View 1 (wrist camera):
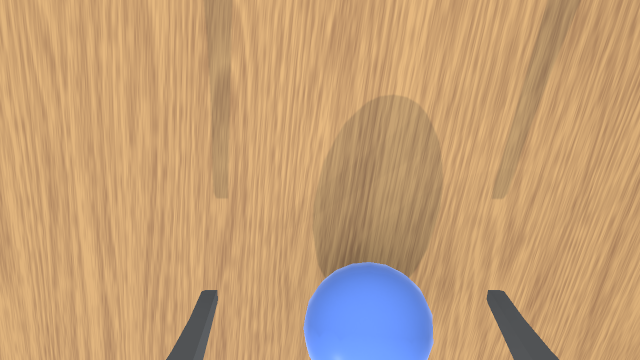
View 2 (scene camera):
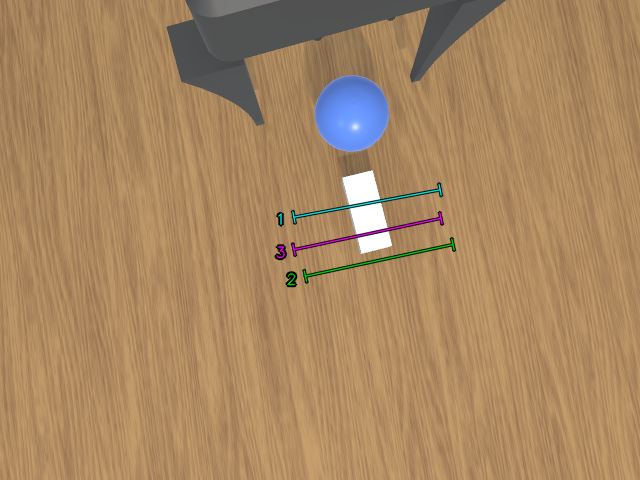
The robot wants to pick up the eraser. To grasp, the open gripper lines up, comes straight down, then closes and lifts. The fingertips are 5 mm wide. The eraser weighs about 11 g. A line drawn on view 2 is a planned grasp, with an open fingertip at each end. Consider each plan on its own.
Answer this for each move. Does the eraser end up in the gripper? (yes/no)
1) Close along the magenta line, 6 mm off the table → yes
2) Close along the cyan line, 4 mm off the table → yes
